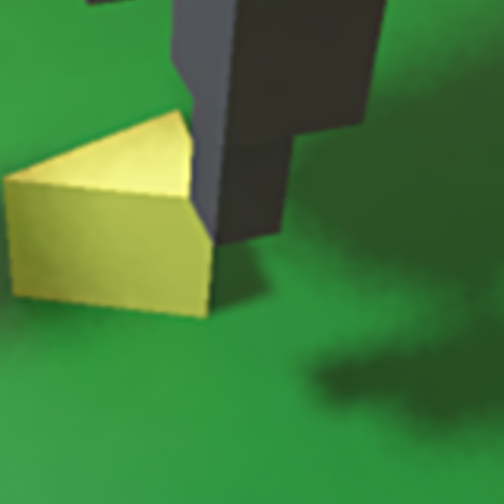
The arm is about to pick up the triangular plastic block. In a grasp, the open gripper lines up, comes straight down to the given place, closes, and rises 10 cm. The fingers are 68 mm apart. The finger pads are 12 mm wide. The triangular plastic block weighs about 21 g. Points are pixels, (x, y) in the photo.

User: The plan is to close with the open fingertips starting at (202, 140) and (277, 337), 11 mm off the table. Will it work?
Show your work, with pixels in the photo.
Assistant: Way in: clear.
Between the pads: nothing. They close 4 mm to the side of it.
Answer: No
